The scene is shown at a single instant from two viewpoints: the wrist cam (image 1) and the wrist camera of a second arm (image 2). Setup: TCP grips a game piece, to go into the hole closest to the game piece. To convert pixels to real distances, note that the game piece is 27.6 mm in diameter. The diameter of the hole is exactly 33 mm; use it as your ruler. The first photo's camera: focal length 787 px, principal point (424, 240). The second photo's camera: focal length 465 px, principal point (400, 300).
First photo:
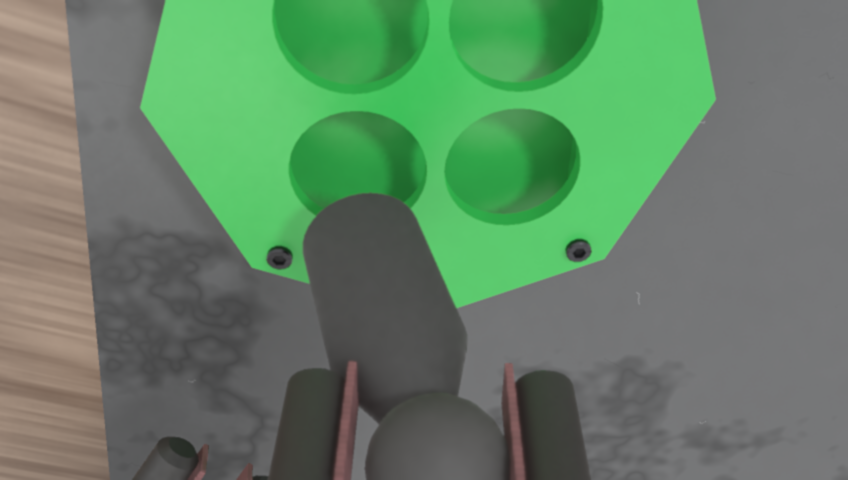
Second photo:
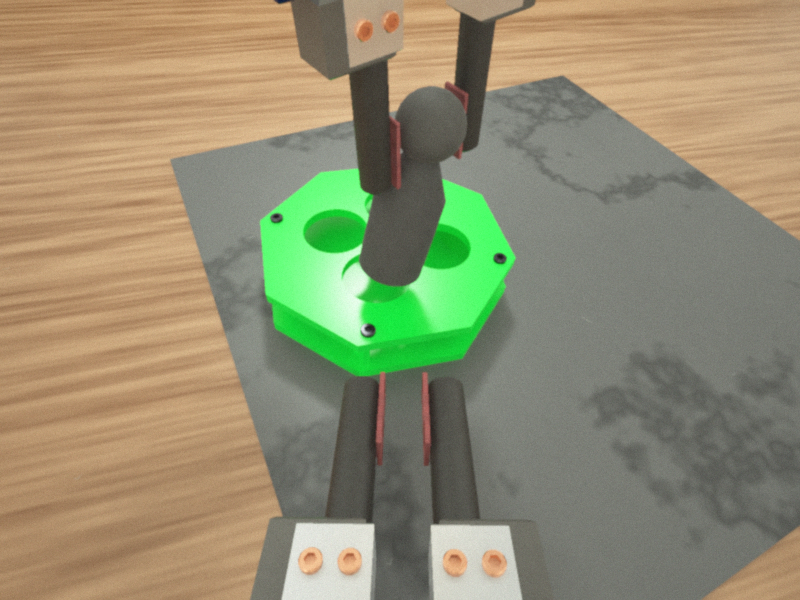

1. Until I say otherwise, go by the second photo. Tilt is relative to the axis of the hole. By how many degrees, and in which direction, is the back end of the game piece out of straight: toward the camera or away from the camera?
6°, away from the camera
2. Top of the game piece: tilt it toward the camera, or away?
Toward
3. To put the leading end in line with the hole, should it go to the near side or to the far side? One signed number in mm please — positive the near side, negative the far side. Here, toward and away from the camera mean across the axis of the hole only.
-7.1
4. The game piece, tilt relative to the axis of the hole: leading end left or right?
Left
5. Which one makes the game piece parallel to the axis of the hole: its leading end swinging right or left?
Right
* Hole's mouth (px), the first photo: (358, 172)
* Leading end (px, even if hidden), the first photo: (361, 241)
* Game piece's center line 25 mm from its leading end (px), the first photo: (386, 314)
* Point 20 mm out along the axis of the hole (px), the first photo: (356, 221)
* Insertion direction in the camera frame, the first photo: [-0.05, -0.60, 0.80]
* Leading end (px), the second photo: (390, 265)
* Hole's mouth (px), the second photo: (376, 275)
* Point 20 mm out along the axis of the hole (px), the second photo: (377, 244)
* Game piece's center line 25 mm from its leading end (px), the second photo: (403, 218)
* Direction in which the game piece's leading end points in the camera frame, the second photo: [-0.23, 0.69, 0.68]
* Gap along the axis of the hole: 15.0 mm
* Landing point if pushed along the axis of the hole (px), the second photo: (389, 287)
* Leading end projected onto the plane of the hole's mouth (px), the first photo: (362, 204)
